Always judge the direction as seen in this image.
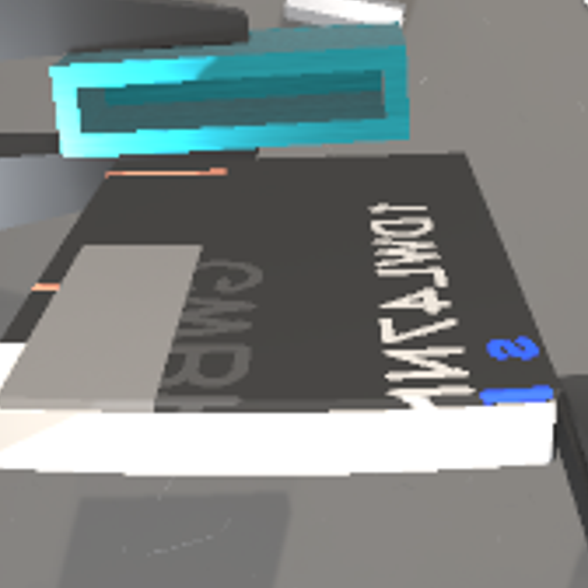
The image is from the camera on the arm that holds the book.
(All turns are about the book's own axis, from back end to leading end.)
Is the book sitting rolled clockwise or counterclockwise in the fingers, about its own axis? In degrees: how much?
0.0°
